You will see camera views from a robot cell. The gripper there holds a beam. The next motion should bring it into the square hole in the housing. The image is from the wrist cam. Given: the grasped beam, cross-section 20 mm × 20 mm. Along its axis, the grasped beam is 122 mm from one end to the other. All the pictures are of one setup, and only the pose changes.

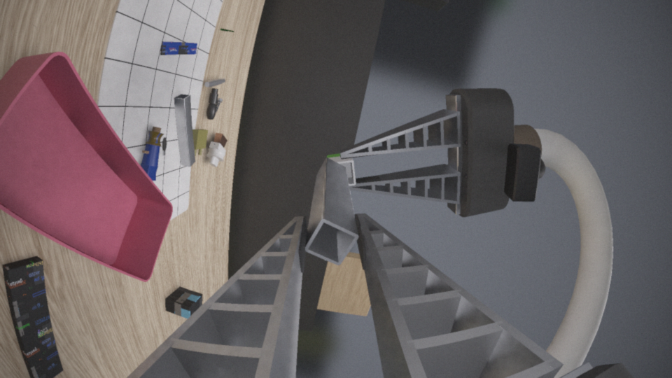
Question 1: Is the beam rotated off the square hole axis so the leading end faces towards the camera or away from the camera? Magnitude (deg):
0.0 degrees

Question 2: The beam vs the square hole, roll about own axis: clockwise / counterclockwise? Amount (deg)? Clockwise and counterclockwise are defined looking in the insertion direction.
35.5 degrees clockwise

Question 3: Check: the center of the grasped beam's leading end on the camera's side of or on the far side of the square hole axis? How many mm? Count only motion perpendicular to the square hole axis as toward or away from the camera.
4.4 mm to the camera's side

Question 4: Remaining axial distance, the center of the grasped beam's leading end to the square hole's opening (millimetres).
Hard to tell at this size: probably 0 to 23 mm. A closer look would settle it.

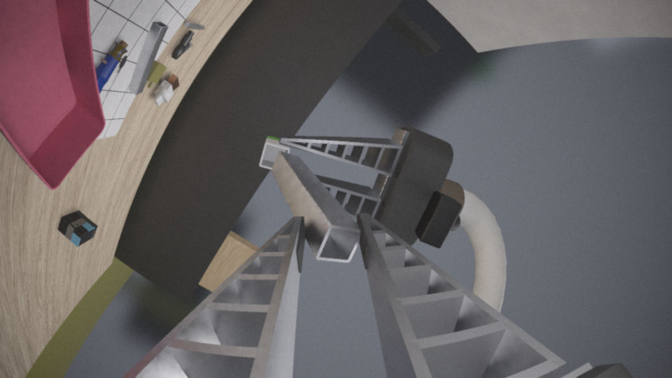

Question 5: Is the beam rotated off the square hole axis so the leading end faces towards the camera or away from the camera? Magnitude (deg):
2.4 degrees towards

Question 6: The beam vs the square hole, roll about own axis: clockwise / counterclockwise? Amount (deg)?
3.4 degrees clockwise

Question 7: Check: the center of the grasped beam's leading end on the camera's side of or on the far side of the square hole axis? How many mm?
1.1 mm to the far side

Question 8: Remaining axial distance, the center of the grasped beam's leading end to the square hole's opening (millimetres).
Hard to tell at this size: probably 12 to 39 mm. A closer look would settle it.

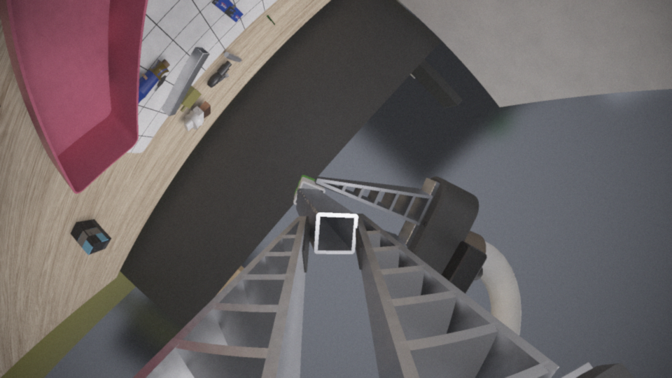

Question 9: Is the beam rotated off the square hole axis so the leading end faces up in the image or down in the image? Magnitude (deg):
7.3 degrees down

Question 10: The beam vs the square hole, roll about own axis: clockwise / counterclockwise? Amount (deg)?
17.7 degrees counterclockwise

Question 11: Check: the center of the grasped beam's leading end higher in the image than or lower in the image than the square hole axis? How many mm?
0.3 mm lower

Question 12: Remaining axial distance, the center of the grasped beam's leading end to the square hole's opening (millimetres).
Hard to tell from nearly end-on: probably 4 to 31 mm. A look from the side would settle it.
